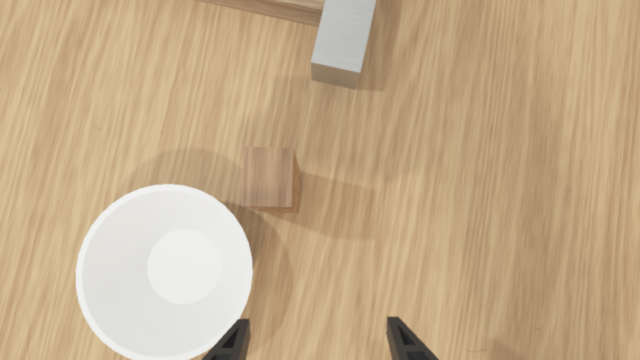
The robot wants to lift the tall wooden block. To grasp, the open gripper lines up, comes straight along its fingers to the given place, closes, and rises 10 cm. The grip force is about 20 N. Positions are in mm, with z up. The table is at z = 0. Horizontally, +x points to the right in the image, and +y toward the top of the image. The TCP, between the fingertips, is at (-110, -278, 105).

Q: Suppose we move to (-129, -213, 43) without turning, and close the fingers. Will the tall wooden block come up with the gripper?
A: Yes.

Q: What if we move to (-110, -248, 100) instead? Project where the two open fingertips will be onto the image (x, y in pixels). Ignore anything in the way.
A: (253, 251) and (383, 250)

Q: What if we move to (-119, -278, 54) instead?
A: (248, 304) and (353, 302)

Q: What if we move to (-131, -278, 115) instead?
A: (191, 333) and (336, 331)

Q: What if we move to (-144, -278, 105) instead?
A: (168, 327) and (305, 325)

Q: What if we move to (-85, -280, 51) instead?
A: (313, 307) and (416, 305)

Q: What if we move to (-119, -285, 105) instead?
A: (228, 344) and (365, 342)

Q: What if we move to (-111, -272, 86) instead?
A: (255, 303) and (377, 301)
